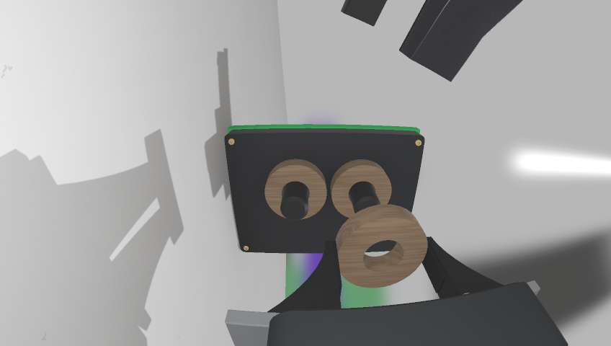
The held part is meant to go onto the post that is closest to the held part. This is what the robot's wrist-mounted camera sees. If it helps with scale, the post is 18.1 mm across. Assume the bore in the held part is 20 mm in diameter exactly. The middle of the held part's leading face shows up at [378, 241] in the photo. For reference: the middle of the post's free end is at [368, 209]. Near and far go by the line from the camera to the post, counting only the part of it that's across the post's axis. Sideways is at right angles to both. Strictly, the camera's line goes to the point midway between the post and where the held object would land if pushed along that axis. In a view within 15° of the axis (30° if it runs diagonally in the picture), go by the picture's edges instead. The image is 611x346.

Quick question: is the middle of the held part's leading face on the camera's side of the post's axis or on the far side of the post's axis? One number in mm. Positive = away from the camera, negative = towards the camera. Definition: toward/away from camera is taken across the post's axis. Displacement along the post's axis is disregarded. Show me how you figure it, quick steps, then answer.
Leading end at [378, 241], post at [368, 209]
Gap along the axis ≈ 41.2 mm
Pushed straight on, it lands at [363, 201]
Its miss has a component of 9.7 px towards the camera
Scale that way ≈ 1.3 px/mm
Offset = 9.7 / 1.3 = 7.5 mm
=> -7.5
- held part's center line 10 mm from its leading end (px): [383, 254]
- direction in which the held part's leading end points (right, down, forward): [0.00, -0.42, 0.91]
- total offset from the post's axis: 7.5 mm
